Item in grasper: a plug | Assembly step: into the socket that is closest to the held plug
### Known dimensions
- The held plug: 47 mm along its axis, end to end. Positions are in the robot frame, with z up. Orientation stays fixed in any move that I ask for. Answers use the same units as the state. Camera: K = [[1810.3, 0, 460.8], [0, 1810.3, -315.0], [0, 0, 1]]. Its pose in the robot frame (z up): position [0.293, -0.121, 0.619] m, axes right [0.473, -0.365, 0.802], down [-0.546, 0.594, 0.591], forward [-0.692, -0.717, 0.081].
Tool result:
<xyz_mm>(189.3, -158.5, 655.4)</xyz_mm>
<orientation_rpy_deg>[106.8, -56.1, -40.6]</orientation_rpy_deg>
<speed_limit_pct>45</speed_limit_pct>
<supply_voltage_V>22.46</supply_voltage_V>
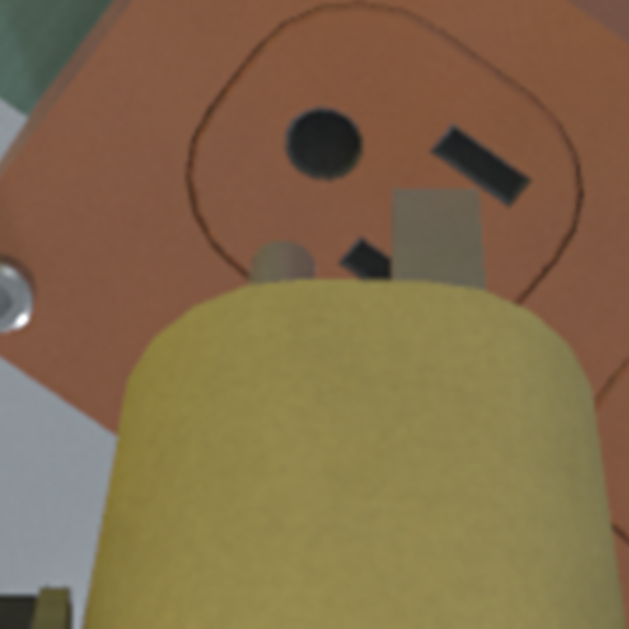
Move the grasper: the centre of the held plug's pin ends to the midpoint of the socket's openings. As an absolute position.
(184.0, -168.2, 655.4)
